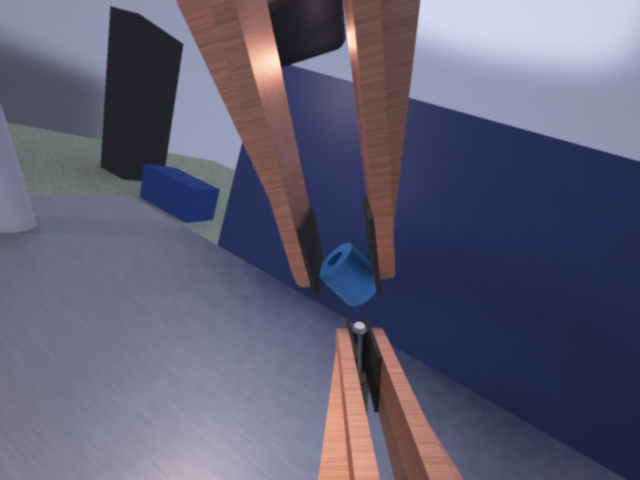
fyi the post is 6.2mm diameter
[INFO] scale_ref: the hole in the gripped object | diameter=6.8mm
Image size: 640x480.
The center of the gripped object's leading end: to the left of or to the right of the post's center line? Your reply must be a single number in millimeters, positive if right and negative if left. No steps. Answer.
1
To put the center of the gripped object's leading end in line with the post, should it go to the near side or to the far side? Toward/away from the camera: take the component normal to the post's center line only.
Far side
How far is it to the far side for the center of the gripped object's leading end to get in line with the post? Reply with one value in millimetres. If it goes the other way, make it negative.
3
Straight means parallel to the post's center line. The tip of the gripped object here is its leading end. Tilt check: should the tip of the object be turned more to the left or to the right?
left
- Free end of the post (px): (359, 325)
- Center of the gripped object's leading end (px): (363, 288)
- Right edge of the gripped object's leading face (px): (381, 278)
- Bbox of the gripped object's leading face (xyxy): [346, 271, 381, 306]
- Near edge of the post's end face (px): (359, 329)
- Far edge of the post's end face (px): (359, 322)
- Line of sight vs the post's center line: 49.1°
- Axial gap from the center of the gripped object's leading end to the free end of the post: 19 mm
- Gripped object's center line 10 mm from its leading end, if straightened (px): (365, 261)
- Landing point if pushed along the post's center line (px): (360, 332)
